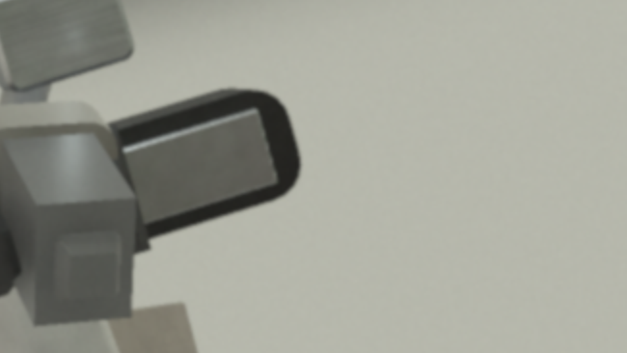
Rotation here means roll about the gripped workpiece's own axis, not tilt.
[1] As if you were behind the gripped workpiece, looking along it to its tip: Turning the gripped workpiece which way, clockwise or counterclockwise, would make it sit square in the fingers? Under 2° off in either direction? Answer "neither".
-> clockwise

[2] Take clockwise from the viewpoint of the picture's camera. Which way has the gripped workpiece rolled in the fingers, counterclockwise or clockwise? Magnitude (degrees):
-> 14° clockwise

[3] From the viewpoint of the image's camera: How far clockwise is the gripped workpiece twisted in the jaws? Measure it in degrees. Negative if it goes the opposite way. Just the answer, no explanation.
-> 14

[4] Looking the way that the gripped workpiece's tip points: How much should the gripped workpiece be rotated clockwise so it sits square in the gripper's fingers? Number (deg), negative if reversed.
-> 14
